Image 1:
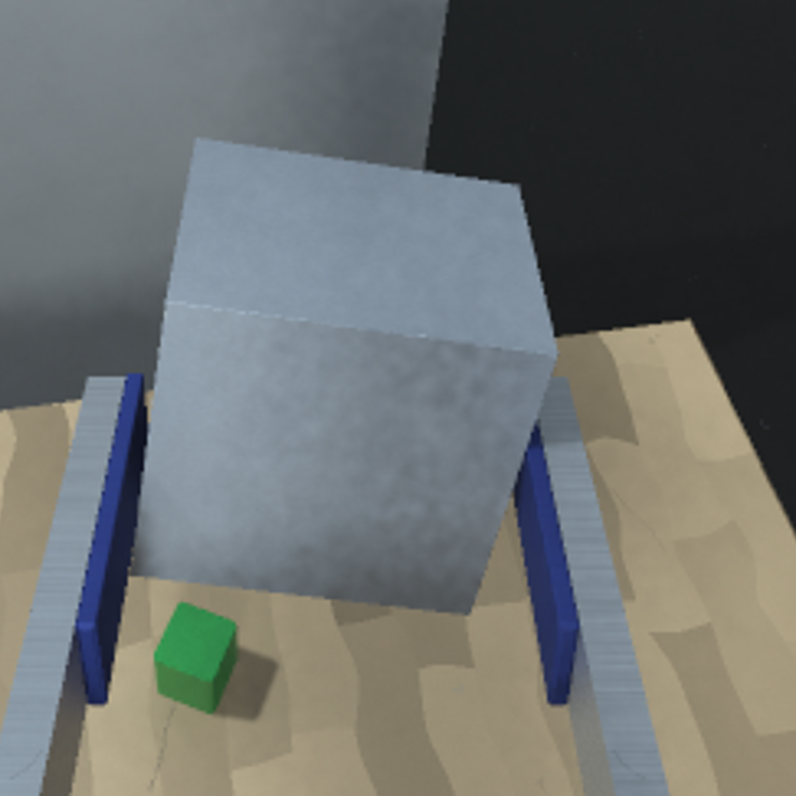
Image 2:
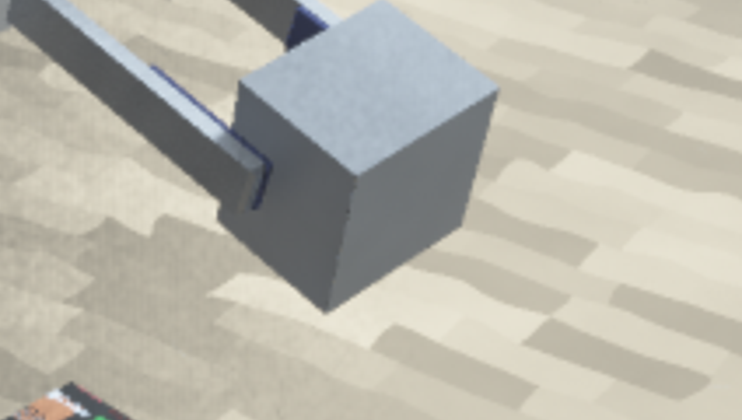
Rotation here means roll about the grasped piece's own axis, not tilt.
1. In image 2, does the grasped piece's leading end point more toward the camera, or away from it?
toward
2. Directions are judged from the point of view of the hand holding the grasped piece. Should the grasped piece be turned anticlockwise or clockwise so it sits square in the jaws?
anticlockwise
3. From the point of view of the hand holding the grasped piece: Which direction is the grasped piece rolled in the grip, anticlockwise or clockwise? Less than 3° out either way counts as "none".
clockwise
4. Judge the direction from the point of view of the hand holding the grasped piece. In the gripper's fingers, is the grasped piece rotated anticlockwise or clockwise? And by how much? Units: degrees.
clockwise, 10°
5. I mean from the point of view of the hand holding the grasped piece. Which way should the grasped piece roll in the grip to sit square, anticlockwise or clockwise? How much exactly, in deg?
anticlockwise, 10°
